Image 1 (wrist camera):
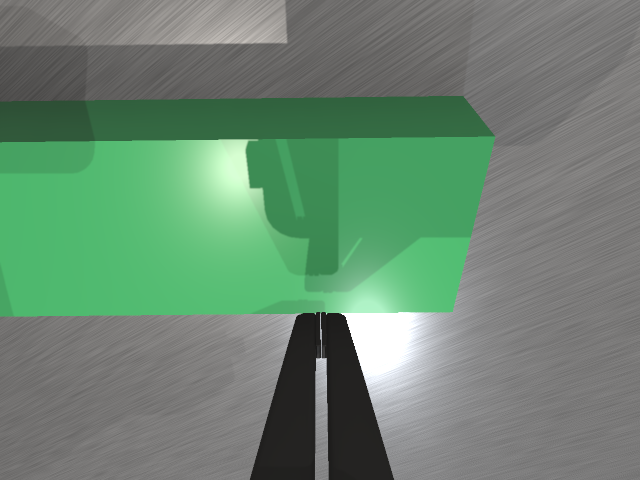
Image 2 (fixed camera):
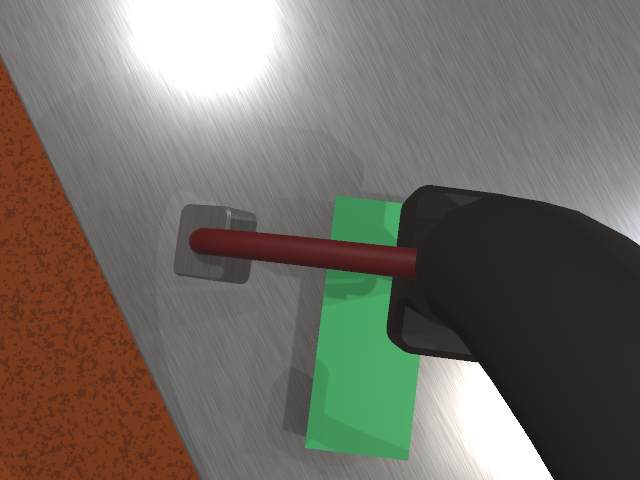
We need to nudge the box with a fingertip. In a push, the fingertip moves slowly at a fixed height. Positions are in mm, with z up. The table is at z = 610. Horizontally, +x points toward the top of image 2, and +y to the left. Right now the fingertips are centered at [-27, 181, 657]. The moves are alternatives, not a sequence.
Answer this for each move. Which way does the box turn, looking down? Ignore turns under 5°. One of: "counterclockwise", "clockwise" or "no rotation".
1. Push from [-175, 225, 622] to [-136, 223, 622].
no rotation
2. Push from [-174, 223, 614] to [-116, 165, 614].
counterclockwise
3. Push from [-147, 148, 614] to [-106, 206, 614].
clockwise
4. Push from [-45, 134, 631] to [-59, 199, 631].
no rotation
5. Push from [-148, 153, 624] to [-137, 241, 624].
clockwise
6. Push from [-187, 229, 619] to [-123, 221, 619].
no rotation
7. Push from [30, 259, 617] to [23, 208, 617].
clockwise
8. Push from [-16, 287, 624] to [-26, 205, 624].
clockwise
